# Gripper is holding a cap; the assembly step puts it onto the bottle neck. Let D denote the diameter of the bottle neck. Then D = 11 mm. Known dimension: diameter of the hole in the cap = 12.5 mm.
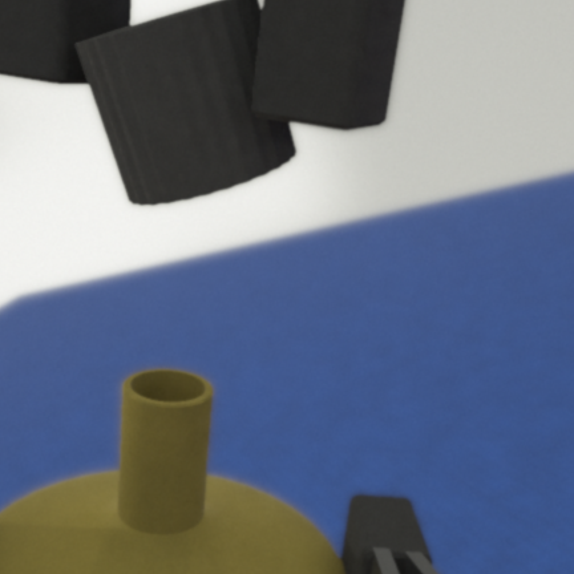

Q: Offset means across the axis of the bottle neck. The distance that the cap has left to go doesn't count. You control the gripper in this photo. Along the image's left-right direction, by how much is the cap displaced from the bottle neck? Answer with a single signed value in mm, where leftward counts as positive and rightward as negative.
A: -3 mm
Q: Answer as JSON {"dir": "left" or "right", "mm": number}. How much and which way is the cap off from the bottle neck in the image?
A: {"dir": "right", "mm": 3}
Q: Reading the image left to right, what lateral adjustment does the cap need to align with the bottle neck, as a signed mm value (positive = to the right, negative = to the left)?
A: -3 mm
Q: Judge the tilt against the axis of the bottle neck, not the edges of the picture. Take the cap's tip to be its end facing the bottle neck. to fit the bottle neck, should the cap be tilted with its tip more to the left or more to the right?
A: left
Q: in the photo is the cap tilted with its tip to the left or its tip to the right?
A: right
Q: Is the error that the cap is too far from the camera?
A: No
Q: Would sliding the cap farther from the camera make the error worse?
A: No
